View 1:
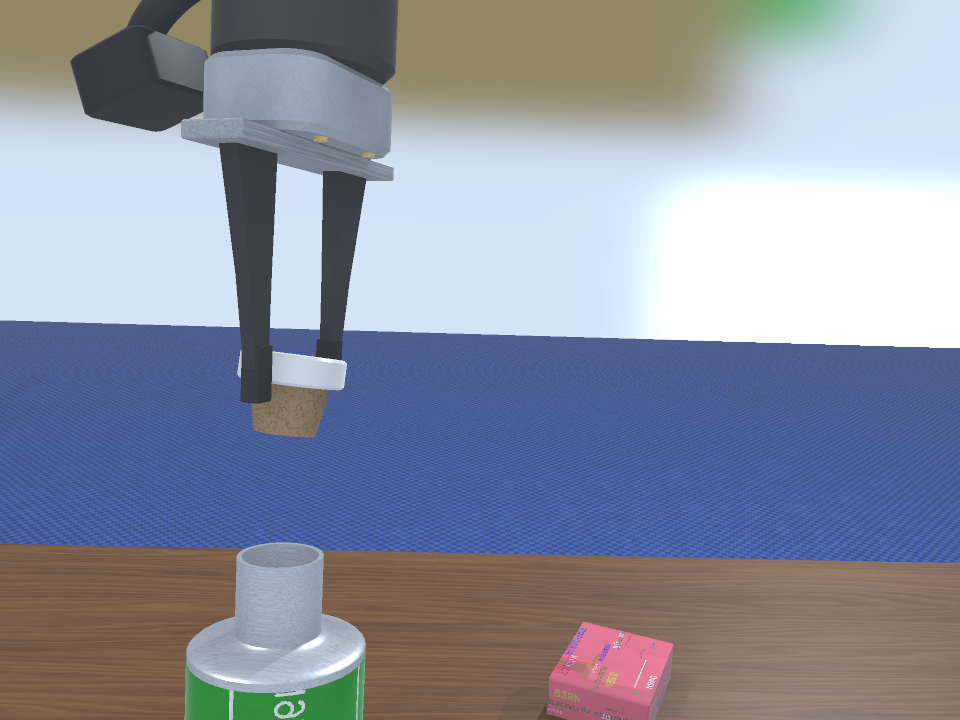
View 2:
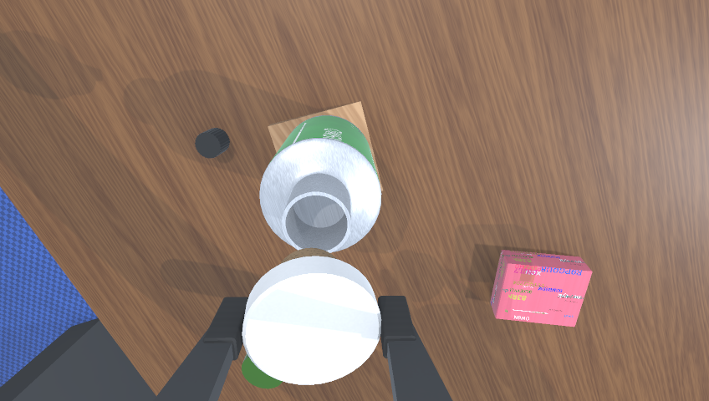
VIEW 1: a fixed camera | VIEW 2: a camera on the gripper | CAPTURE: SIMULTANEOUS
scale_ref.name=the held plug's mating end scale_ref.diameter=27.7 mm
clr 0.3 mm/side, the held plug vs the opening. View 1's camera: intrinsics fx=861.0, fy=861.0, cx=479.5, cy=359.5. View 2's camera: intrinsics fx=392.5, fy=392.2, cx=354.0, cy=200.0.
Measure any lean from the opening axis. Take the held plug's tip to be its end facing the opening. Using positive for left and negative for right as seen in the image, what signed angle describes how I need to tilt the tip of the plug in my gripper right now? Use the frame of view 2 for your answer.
-7°
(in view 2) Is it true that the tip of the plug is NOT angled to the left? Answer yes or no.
no
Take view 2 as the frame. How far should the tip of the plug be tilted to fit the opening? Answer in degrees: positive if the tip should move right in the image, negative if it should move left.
+7°
